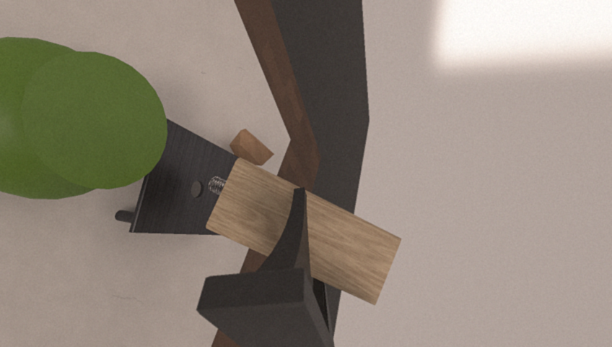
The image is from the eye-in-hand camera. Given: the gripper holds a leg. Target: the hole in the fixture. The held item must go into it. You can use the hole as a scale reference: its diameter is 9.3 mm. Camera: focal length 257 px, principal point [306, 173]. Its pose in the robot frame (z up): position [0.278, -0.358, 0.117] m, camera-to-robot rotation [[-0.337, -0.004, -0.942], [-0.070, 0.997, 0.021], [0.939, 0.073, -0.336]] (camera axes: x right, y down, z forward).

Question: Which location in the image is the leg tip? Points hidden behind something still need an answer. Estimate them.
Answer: [213, 183]
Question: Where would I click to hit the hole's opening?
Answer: [197, 189]
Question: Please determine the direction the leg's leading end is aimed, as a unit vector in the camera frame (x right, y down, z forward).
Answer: [-0.89, -0.36, 0.29]
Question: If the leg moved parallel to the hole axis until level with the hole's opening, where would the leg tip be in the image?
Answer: [194, 181]
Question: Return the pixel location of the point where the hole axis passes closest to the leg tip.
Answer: [215, 191]
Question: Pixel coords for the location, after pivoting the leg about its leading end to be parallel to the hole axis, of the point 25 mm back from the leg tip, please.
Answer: [256, 187]
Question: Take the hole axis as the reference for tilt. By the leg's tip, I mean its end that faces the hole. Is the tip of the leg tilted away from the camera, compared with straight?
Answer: No
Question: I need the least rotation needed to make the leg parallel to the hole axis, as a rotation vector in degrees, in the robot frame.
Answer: [17, 2, 0]
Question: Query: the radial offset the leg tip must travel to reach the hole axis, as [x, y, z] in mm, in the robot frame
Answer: [-2.4, 4.3, 0.0]
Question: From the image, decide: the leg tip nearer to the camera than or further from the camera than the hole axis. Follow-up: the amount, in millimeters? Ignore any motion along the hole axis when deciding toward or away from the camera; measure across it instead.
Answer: 3 mm nearer
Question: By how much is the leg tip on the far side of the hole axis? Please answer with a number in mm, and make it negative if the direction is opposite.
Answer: -3
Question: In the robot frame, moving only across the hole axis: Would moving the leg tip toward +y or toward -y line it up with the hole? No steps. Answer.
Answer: +y
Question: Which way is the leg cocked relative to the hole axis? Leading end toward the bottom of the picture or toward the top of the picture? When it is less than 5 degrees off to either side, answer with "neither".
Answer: up
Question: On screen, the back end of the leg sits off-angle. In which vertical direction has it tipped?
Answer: Down
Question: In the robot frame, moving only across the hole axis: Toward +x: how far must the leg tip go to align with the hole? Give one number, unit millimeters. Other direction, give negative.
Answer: -2
